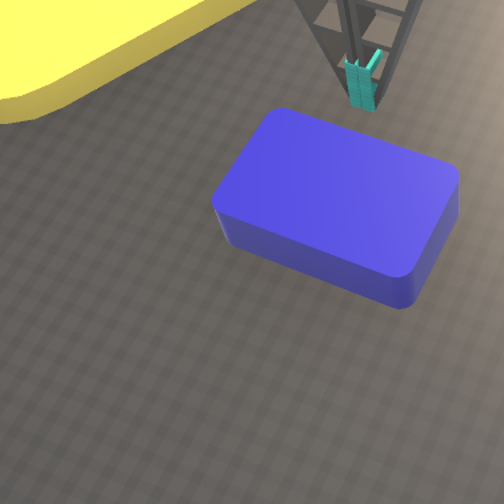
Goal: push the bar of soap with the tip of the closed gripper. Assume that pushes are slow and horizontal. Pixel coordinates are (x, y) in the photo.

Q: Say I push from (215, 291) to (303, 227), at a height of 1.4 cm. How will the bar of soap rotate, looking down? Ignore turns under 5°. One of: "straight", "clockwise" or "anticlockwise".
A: straight
